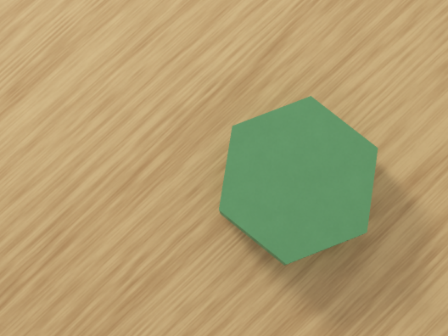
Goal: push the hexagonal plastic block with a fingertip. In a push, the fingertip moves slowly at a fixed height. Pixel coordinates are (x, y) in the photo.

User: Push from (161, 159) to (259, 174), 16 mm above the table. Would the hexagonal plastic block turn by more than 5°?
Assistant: No
